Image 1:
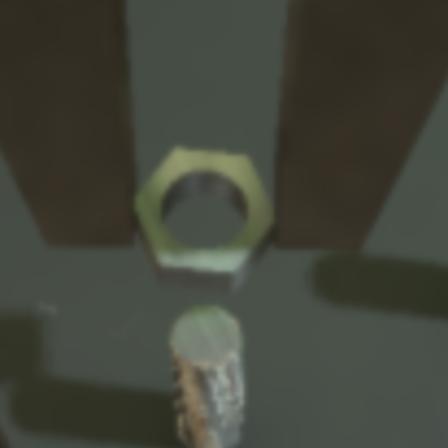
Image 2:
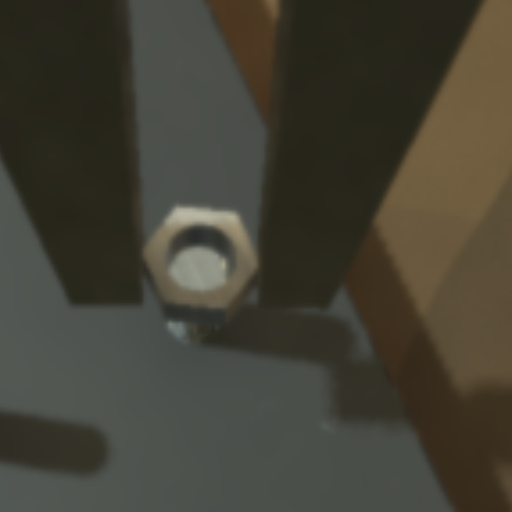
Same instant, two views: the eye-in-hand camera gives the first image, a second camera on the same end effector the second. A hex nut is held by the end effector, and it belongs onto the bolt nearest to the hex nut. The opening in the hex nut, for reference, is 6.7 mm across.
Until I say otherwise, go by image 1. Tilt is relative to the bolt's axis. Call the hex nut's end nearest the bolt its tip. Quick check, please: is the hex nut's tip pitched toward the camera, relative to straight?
No

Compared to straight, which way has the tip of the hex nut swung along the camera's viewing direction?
Away from the camera

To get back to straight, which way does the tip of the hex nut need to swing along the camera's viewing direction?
Toward the camera

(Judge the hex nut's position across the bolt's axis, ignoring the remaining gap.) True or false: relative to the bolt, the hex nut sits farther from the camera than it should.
True

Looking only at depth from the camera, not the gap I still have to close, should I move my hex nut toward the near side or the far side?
Toward the near side.

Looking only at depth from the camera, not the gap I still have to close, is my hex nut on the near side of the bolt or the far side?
It's on the far side.
